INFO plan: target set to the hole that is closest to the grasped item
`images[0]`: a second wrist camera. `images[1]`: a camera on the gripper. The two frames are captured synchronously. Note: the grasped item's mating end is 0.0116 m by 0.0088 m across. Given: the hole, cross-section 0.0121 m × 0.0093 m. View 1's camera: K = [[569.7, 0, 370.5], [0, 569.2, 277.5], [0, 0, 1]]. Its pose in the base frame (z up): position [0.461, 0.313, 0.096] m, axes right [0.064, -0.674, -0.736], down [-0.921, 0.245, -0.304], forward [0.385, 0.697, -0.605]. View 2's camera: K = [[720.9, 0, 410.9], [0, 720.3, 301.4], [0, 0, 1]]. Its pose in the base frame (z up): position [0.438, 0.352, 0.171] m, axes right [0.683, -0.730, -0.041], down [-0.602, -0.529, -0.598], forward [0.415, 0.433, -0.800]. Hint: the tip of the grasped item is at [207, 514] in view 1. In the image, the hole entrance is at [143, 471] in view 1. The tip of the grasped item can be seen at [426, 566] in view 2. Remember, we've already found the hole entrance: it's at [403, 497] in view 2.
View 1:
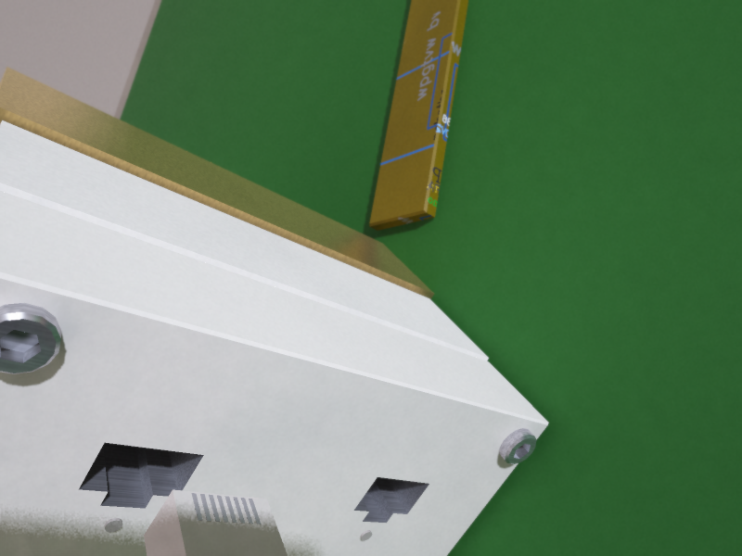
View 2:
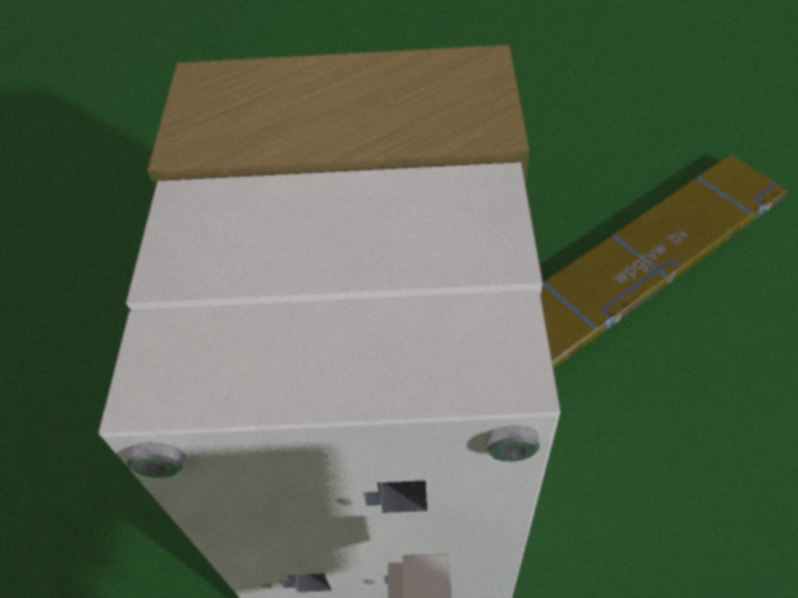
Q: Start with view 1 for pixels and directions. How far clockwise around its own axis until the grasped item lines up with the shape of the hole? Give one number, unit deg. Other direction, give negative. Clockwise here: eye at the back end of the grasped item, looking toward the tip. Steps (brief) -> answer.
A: Across its tip, its midline runs from [157, 510] to [252, 517]
Matched to the hole, that would run from [157, 511] to [252, 516]
So it's rolled about 1° clockwise
Answer: -1

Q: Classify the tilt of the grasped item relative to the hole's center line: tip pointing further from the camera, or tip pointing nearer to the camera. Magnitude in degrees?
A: nearer, 1°

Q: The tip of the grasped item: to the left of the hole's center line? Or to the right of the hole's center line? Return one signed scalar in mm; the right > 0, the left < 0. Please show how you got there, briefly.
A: Tip at [207, 514], hole at [143, 471]
Gap along the axis ≈ 8.7 mm
Pushed straight in, it lands at [192, 457]
Its miss has a component of 50.8 px to the right
Scale that way ≈ 9.01 px/mm
Offset = 50.8 / 9.01 = 5.6 mm
Answer: 5.6

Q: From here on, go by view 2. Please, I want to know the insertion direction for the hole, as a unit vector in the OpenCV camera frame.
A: [-0.03, -0.80, 0.60]

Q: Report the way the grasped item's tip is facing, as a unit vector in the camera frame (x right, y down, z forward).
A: [-0.02, -0.80, 0.60]

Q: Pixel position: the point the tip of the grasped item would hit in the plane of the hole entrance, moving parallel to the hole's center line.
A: [423, 508]

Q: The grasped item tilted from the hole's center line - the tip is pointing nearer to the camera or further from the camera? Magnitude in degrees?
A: 0°
